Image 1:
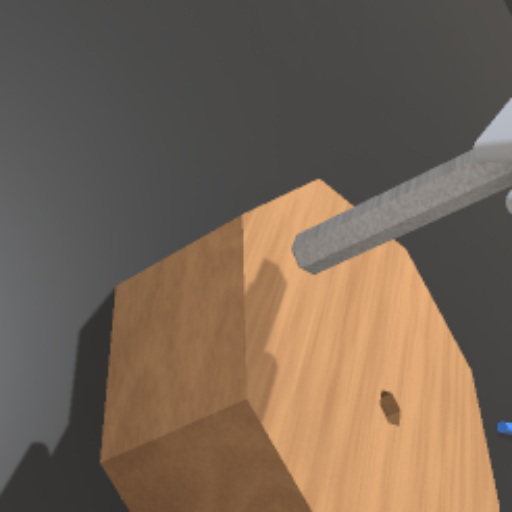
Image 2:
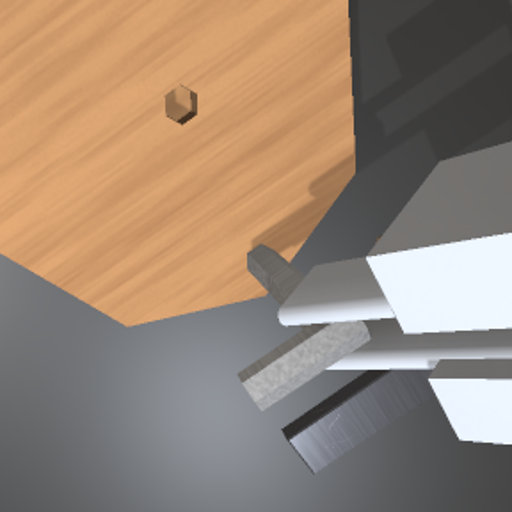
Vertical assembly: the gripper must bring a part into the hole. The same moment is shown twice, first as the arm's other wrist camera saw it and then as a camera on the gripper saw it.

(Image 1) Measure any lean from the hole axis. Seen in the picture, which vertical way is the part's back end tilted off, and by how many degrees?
Down, 2°
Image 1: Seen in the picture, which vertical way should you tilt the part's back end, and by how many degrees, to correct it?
Up, 2°
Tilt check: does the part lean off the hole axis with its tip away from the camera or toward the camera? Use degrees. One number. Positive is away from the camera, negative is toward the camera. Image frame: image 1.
0
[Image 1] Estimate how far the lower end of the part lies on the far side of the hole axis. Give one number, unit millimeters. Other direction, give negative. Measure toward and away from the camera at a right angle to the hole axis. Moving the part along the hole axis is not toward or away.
-19
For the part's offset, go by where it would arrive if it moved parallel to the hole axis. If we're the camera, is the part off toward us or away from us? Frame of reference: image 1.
toward us
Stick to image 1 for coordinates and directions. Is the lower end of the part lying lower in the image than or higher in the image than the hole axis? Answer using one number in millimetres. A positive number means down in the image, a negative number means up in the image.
-35
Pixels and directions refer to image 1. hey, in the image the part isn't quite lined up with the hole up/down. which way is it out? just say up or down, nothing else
up
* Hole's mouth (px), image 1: (390, 407)
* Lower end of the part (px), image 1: (303, 255)
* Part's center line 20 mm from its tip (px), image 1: (392, 214)
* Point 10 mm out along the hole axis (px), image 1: (430, 392)
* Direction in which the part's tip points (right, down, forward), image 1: [-0.83, 0.36, 0.41]
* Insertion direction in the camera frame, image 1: [-0.82, 0.40, 0.40]
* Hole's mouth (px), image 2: (181, 104)
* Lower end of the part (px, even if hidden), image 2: (260, 259)
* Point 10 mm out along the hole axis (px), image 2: (187, 108)
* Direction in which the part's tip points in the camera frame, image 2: [-0.17, -0.45, 0.88]
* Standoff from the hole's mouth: 6 mm
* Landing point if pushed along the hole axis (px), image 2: (254, 252)
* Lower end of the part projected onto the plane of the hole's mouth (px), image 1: (277, 269)
